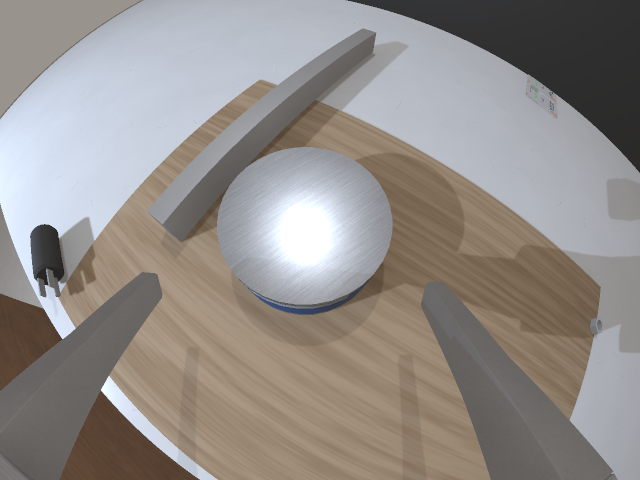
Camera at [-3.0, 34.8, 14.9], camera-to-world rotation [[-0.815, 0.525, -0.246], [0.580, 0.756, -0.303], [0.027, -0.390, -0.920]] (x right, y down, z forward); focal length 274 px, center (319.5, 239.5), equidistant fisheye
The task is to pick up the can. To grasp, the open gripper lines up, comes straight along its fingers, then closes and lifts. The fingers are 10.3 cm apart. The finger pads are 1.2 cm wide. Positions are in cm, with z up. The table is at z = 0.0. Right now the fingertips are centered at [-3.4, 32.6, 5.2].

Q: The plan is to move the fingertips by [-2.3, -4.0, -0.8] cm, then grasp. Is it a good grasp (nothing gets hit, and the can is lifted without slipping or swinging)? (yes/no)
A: no
